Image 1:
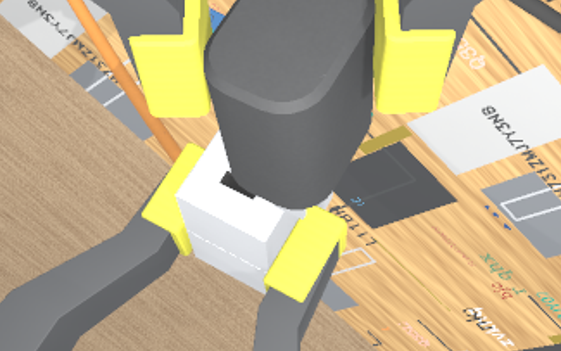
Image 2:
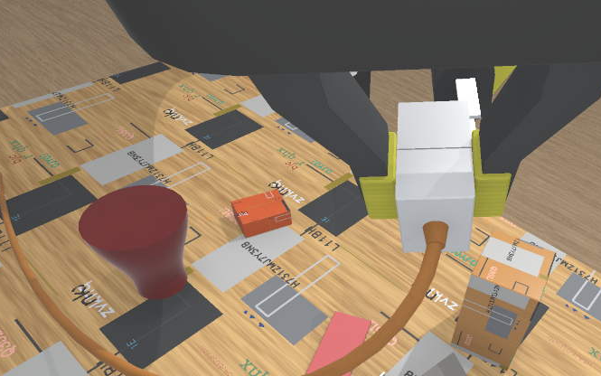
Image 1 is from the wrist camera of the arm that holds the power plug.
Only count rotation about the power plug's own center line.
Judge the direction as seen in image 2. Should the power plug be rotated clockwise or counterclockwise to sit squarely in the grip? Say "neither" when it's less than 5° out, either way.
clockwise
